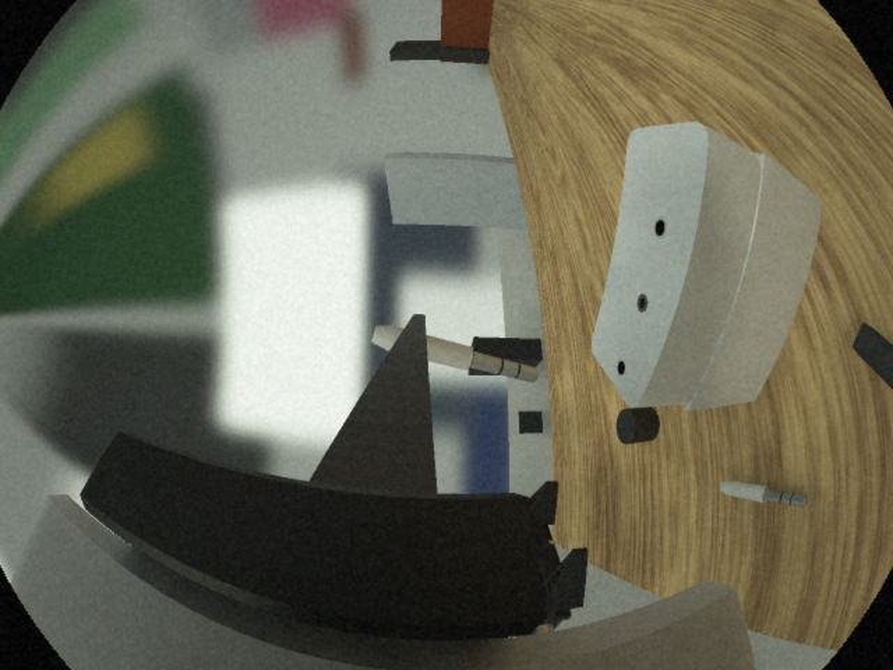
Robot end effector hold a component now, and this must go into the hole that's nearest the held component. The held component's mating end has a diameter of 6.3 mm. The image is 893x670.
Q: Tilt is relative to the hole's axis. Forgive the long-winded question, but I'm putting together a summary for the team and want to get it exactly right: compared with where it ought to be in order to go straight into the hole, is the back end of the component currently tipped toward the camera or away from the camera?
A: Toward
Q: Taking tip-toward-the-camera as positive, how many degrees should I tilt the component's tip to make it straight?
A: 12 degrees
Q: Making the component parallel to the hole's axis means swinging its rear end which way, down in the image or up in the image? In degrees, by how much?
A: 12° down
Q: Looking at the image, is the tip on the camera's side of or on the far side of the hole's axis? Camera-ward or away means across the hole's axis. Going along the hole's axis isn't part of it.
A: camera's side
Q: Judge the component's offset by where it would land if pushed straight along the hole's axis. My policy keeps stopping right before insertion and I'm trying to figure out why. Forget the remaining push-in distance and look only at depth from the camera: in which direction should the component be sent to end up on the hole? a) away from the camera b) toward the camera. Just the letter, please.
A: a
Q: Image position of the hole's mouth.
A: [621, 367]
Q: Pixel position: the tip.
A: [535, 375]
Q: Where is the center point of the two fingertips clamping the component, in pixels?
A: [419, 338]
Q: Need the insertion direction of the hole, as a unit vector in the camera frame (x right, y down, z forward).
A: [1.00, 0.03, 0.02]
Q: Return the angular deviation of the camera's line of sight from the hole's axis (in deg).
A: 57
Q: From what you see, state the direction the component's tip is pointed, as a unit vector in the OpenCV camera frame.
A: [0.95, 0.26, 0.20]
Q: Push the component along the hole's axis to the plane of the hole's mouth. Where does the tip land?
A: [623, 375]
